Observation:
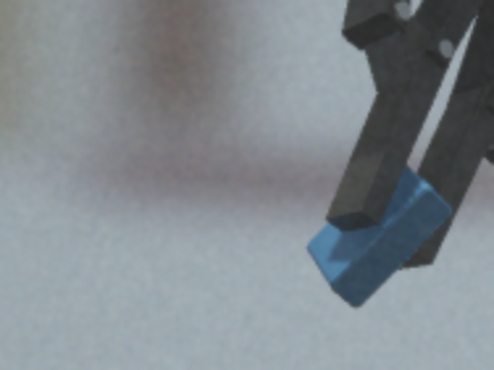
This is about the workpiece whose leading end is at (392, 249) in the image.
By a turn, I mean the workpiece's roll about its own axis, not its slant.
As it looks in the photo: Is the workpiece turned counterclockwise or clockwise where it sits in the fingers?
Clockwise
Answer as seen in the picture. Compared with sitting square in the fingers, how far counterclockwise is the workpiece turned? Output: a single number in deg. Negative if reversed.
-6
